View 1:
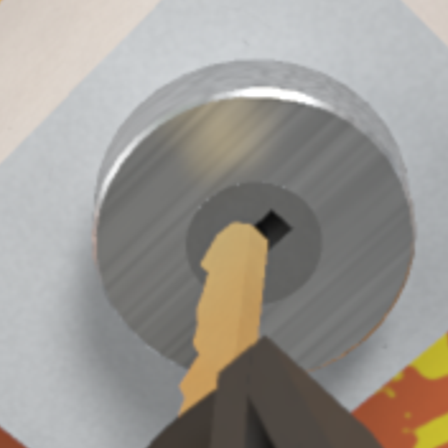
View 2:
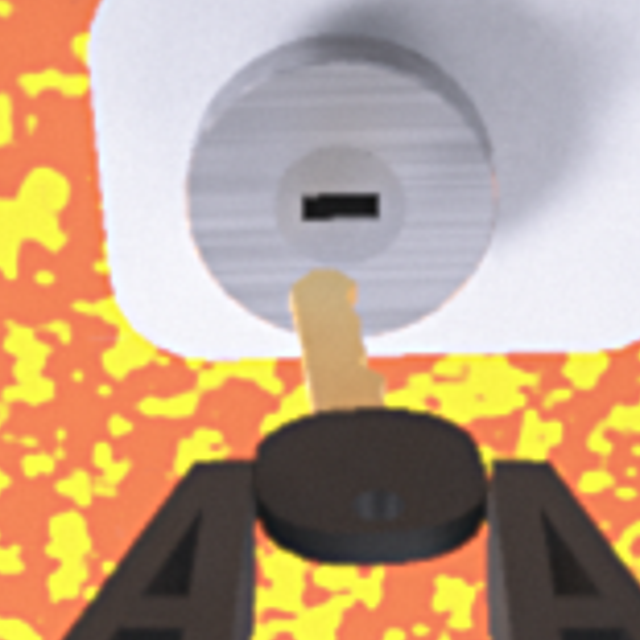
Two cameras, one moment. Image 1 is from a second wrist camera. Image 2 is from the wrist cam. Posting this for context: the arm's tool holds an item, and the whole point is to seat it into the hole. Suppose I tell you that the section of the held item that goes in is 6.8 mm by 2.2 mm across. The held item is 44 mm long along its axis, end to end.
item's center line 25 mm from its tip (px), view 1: [212, 403]
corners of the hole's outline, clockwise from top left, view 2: [300, 194], [378, 192], [379, 219], [301, 221]
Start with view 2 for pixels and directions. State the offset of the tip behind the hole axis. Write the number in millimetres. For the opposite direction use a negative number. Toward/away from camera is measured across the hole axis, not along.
4.6
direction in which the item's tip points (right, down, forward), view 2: [-0.12, -0.59, 0.80]
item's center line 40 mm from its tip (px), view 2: [376, 516]
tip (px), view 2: [324, 279]
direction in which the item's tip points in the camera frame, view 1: [0.09, -0.66, 0.75]
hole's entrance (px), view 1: [254, 244]
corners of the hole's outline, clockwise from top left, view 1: [214, 260], [271, 208], [293, 228], [236, 279]
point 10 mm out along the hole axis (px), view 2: [338, 252]
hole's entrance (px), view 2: [340, 206]
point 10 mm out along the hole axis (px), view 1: [257, 296]
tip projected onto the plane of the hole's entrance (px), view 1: [232, 203]
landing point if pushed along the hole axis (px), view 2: [325, 248]
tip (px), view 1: [233, 236]
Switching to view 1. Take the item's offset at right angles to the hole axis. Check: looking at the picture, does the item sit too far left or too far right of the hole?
Too far left
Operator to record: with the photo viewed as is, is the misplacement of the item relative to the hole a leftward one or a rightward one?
Leftward
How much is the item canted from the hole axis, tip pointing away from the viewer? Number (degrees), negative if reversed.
-4
